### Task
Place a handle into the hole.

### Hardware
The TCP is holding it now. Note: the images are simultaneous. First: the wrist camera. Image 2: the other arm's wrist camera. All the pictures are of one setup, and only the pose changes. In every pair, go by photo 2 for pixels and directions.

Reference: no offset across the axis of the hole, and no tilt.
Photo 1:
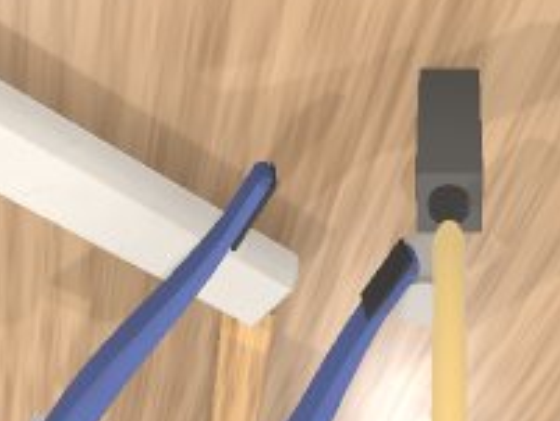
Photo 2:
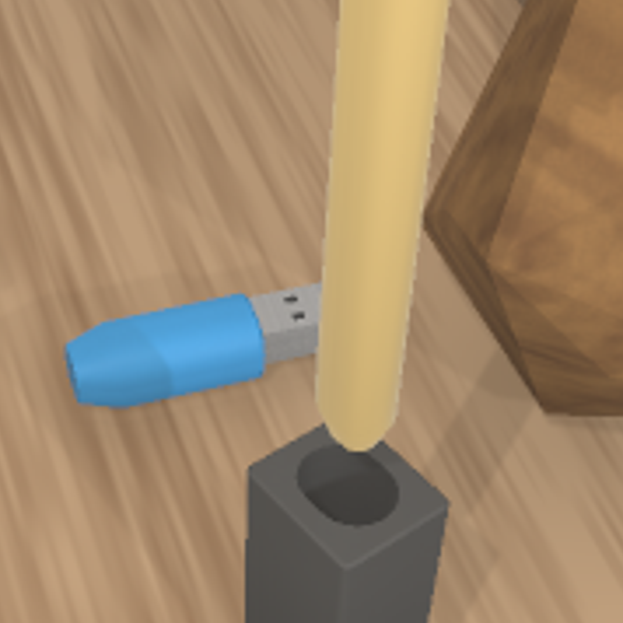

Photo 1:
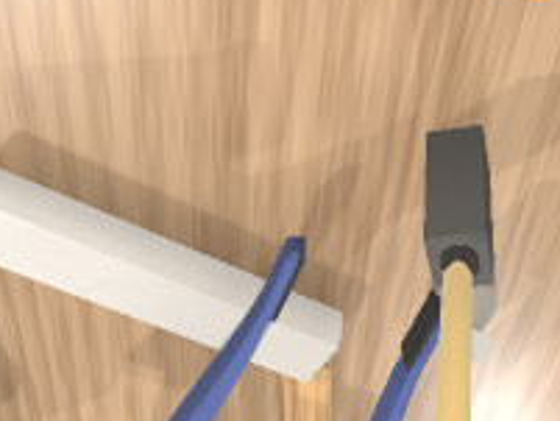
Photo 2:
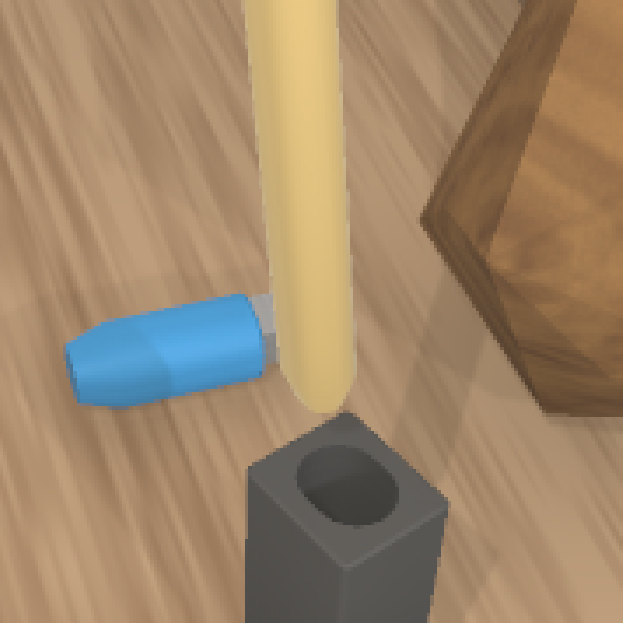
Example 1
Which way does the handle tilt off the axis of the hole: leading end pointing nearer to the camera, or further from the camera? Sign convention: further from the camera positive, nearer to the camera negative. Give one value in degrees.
-7
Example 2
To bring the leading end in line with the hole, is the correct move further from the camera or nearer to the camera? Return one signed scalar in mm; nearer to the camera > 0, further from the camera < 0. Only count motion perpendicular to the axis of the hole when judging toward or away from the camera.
4.3
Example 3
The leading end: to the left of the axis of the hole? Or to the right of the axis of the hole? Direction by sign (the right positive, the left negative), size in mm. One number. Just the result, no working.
-3.6

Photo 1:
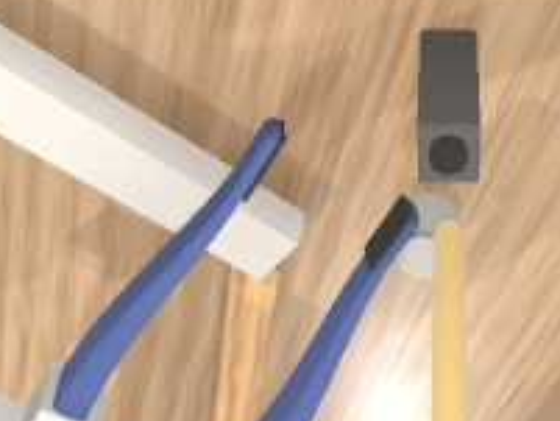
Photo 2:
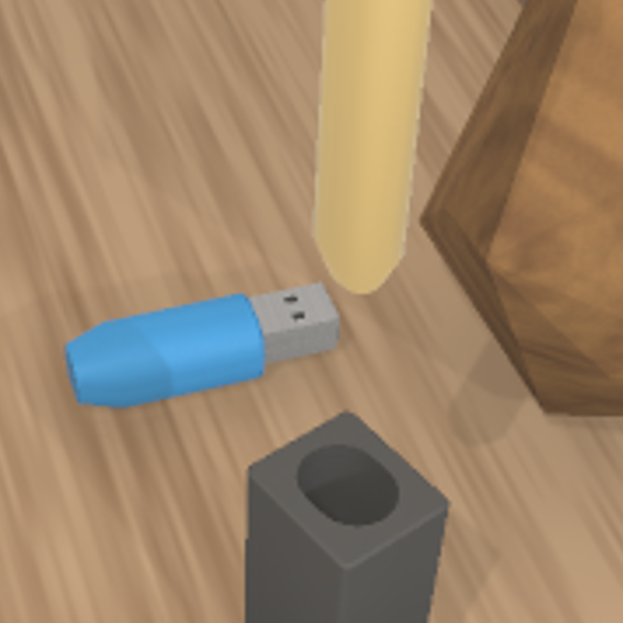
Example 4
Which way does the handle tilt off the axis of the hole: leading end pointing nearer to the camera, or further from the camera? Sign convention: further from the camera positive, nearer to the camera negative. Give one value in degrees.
0
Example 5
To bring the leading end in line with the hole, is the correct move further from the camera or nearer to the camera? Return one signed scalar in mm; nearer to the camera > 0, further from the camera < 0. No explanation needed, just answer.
1.3
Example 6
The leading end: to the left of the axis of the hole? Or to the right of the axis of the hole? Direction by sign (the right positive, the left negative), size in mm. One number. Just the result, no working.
-1.1

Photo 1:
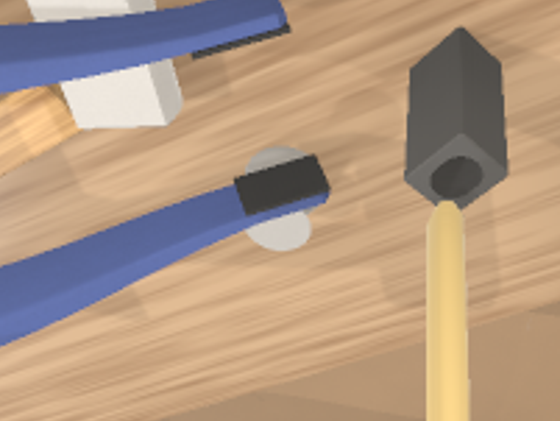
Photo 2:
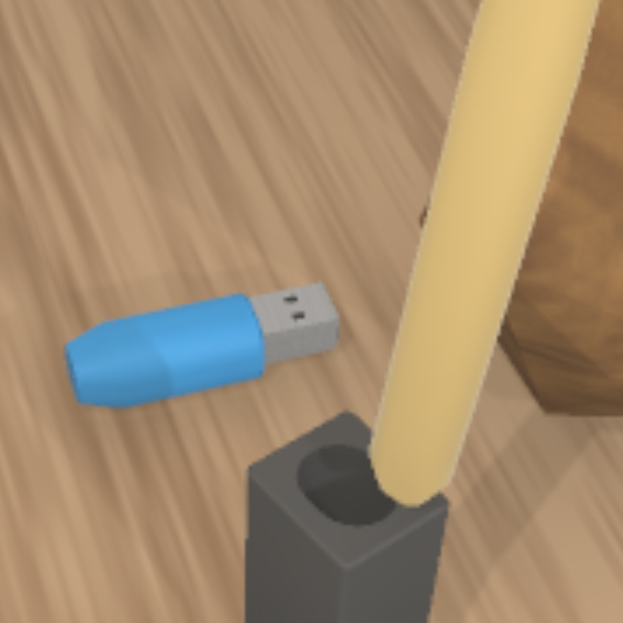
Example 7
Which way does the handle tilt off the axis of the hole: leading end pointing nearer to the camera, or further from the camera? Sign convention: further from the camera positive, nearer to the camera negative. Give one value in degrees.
-1
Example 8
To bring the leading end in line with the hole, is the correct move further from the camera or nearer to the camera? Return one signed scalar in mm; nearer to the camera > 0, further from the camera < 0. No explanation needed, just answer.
-2.2
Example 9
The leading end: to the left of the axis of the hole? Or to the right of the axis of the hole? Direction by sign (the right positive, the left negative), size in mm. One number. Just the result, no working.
5.8
